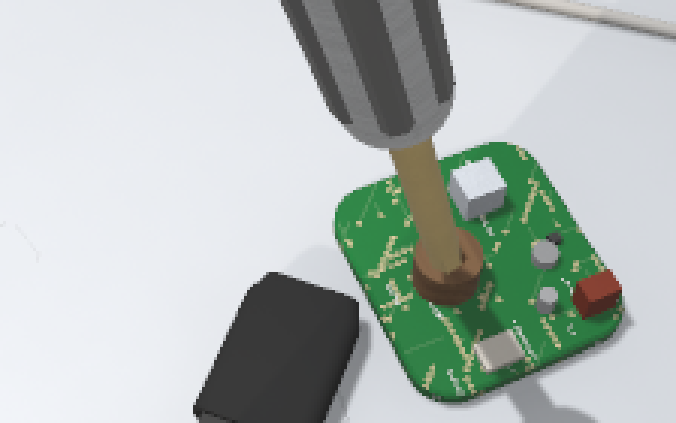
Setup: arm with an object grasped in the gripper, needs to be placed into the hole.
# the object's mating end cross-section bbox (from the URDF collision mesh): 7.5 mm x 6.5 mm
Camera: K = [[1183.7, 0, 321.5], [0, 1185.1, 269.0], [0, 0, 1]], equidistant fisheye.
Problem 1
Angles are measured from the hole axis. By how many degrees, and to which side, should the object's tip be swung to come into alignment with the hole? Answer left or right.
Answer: 8 degrees, left
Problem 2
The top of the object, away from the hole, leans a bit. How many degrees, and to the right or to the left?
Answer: 8° to the left
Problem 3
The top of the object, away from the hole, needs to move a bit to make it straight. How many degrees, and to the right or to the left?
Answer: 8° to the right
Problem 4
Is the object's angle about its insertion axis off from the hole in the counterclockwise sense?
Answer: No.
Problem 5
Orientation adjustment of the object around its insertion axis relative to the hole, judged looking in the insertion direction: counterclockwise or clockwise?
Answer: counterclockwise
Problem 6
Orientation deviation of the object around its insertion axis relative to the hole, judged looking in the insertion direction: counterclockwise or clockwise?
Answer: clockwise
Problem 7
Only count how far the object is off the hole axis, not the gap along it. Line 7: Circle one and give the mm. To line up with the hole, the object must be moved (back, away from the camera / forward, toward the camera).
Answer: Back, away from the camera, 5.8 mm
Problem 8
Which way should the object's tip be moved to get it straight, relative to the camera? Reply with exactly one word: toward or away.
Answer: toward
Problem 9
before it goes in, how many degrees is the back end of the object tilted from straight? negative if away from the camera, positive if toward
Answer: +15°
